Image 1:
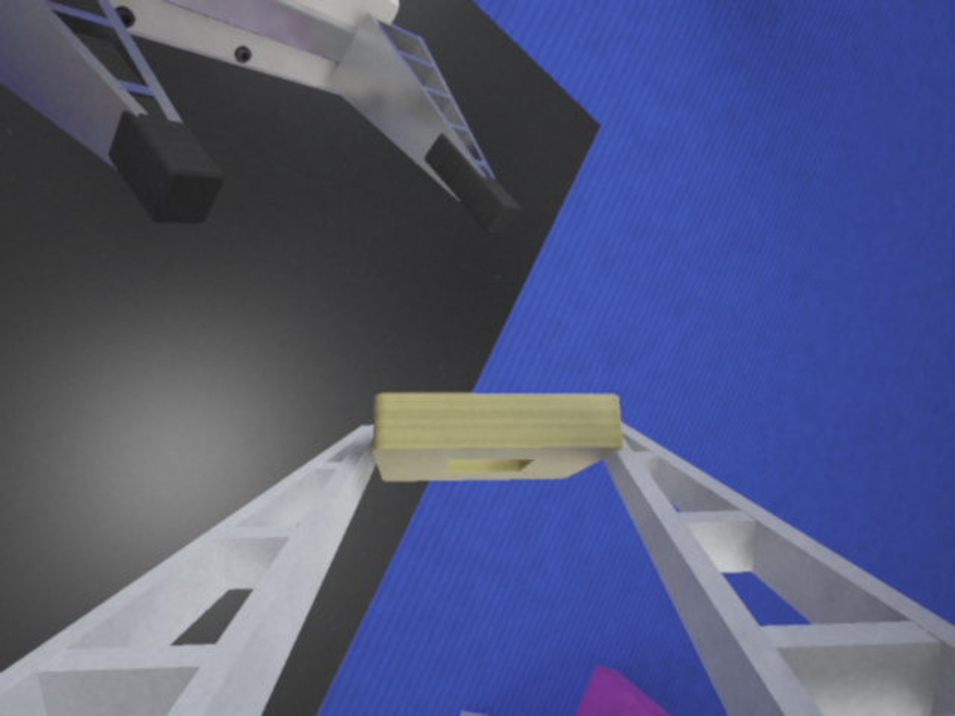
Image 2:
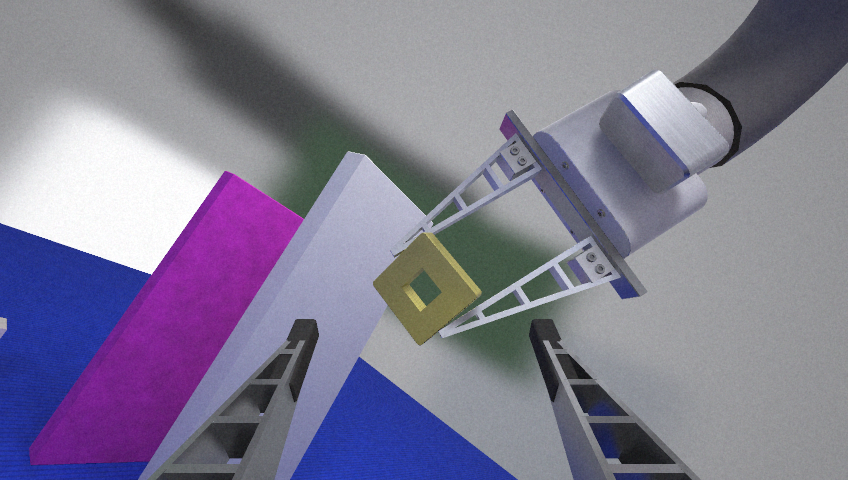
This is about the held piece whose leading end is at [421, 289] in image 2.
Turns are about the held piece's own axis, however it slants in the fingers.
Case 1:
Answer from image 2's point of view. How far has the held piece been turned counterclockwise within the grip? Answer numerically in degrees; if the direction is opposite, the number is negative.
8

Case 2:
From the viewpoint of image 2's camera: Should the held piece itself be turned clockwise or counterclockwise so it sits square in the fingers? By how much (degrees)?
Clockwise, 8°
